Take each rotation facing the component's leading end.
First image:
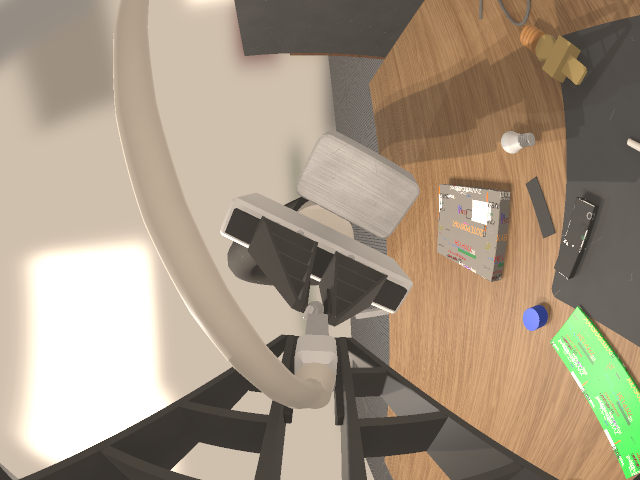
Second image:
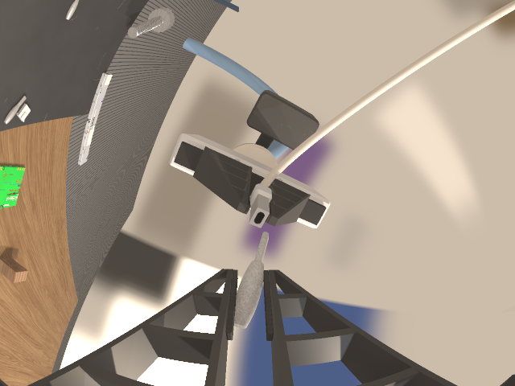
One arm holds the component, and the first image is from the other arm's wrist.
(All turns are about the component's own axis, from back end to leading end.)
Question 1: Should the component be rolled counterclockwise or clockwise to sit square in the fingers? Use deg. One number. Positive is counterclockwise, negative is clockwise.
+3
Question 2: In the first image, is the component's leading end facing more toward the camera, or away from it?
Toward
